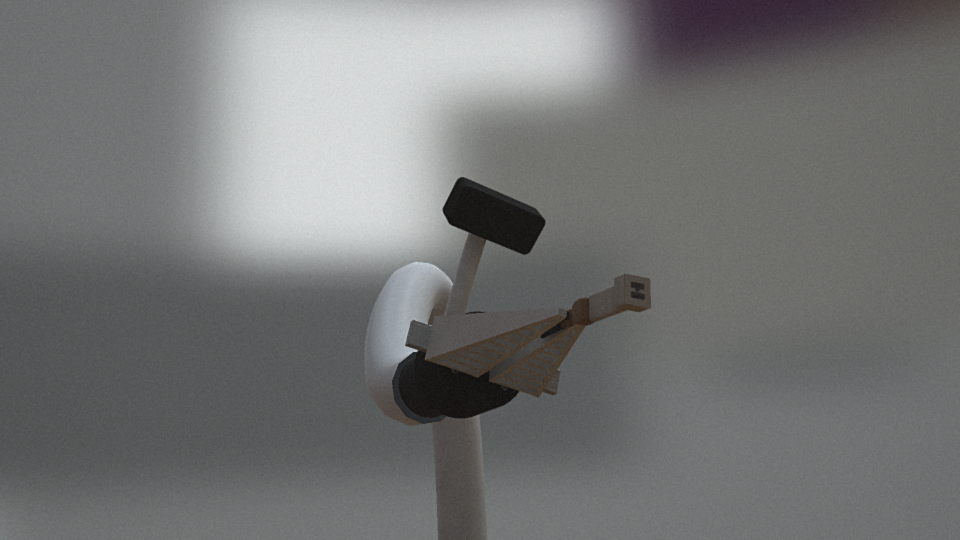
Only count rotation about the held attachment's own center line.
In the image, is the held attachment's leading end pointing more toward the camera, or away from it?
Toward

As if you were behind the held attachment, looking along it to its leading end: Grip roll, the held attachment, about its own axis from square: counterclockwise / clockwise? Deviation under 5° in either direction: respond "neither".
Clockwise

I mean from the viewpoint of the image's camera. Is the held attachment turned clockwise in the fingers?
No

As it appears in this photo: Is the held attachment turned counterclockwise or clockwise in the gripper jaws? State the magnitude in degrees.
11° counterclockwise
